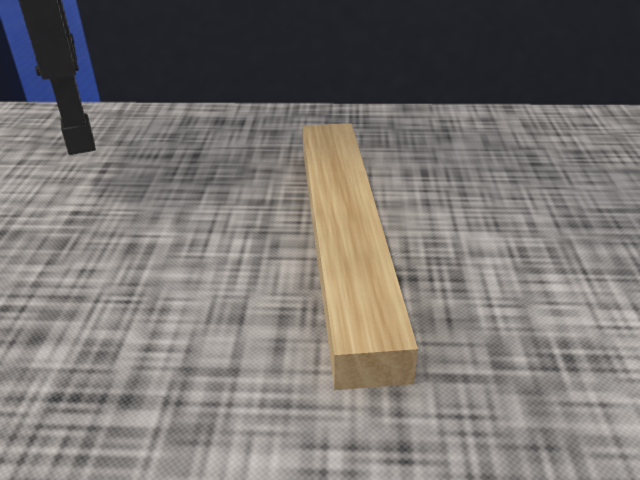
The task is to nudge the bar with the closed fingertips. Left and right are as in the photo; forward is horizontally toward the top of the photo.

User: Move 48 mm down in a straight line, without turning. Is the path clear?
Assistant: No
